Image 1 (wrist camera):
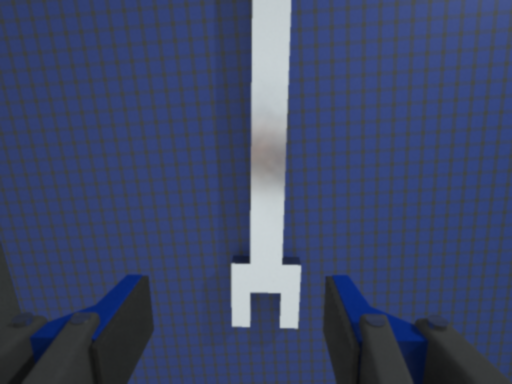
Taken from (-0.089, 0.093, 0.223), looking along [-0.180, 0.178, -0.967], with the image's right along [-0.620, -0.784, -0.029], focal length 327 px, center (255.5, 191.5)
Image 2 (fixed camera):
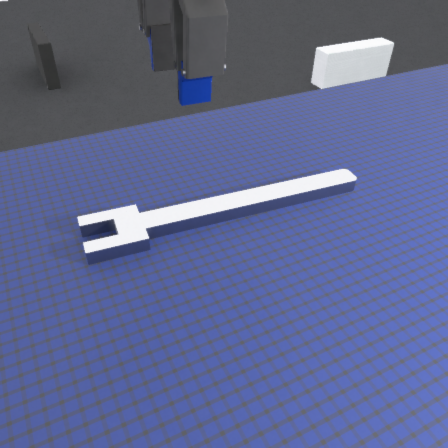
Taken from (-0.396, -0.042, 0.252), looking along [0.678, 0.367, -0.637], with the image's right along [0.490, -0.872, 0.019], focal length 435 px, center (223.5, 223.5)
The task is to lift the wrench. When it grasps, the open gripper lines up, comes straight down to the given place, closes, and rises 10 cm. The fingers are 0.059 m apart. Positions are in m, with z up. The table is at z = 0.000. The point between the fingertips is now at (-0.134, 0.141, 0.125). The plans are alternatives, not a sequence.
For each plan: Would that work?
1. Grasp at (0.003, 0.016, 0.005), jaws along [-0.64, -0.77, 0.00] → No.
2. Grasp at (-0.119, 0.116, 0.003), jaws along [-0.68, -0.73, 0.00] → Yes.
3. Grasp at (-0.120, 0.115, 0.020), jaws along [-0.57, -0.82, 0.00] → No.
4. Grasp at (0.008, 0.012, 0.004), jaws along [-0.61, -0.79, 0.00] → No.
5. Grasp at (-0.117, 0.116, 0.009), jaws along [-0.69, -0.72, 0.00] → Yes.
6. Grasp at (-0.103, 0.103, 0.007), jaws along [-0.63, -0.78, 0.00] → Yes.
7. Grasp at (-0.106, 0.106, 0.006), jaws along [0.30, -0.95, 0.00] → No.
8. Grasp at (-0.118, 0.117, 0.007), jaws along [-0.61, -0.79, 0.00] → Yes.
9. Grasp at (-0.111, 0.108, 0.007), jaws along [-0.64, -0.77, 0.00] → Yes.
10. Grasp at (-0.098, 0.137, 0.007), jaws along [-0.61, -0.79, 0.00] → No.
